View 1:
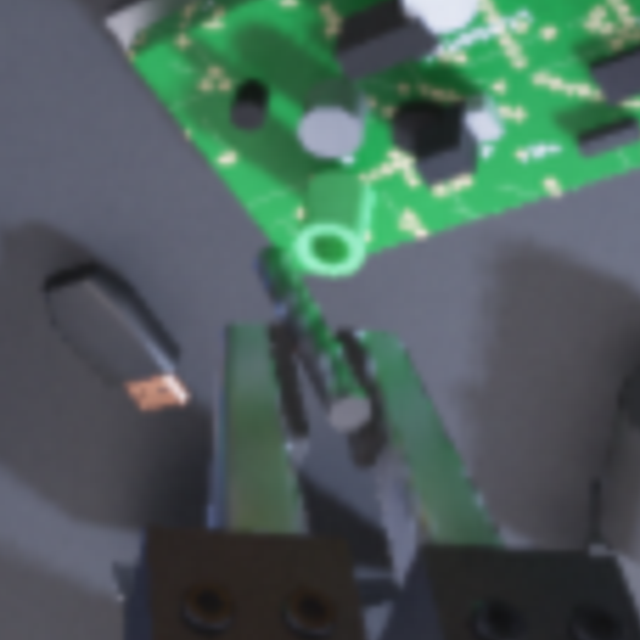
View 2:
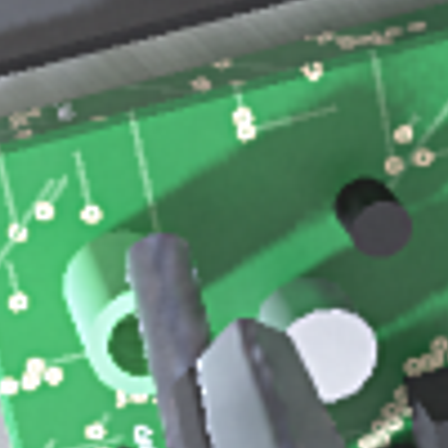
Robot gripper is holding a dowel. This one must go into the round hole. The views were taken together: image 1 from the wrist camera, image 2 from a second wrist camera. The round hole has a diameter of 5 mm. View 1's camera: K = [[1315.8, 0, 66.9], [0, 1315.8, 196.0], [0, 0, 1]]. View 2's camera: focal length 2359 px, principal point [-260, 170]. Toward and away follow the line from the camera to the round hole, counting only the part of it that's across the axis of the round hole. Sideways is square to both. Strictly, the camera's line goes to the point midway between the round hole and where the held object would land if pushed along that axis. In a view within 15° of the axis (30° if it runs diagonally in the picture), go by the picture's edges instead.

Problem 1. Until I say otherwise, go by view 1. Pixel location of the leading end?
[271, 260]
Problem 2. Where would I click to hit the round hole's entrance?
[329, 249]
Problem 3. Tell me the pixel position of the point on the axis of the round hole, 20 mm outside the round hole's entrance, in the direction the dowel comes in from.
[303, 383]
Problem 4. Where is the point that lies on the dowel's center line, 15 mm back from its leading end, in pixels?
[311, 338]
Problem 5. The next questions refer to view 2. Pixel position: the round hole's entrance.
[146, 342]
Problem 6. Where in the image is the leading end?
[157, 254]
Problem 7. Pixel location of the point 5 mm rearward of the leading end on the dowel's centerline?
[172, 317]
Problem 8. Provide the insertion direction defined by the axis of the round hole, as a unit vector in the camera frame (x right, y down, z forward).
[-0.03, -0.37, 0.93]
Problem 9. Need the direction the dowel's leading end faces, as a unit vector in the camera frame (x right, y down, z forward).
[-0.07, -0.75, 0.66]
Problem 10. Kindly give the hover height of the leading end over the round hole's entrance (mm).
1
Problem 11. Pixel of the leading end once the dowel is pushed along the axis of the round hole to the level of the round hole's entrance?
[154, 248]
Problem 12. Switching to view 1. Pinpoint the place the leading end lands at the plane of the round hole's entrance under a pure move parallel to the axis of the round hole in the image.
[272, 254]
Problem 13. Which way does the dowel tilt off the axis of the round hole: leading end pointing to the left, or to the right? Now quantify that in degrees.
23° left
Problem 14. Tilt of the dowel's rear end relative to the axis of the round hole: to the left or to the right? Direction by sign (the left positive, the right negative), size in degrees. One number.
-23
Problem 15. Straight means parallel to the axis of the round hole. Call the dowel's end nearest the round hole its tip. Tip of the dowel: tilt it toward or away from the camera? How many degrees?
Toward, 14°
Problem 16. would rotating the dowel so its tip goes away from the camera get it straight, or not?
no
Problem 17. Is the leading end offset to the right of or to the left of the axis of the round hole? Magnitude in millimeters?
6 mm left
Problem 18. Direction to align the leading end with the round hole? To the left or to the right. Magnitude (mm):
6 mm right
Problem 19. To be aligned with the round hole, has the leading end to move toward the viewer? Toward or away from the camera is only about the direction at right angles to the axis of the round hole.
yes
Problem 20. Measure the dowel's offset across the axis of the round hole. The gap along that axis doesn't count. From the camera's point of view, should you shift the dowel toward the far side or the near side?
The near side
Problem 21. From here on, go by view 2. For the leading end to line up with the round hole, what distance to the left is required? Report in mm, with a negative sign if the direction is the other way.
3
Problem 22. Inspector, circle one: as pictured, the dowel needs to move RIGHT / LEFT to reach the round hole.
Left
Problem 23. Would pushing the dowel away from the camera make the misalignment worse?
No
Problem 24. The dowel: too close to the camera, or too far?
Too close
